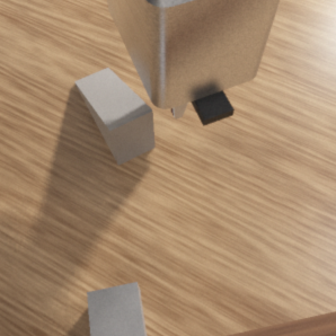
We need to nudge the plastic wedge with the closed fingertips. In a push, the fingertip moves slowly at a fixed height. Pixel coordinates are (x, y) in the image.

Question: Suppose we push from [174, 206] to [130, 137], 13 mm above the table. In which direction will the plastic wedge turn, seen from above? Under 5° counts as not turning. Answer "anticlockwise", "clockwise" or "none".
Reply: none
